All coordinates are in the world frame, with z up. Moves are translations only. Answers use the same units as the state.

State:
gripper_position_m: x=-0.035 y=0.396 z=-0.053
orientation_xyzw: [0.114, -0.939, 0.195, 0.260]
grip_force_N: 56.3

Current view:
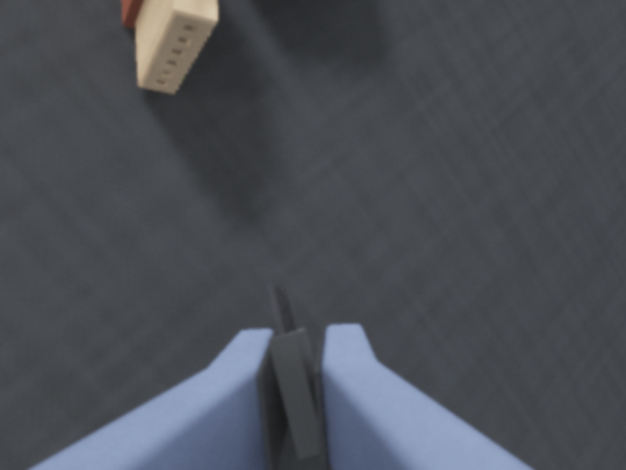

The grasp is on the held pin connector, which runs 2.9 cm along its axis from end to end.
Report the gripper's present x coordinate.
-0.035
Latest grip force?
56.3 N
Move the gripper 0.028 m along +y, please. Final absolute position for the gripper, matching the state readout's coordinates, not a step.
x=-0.035 y=0.424 z=-0.053
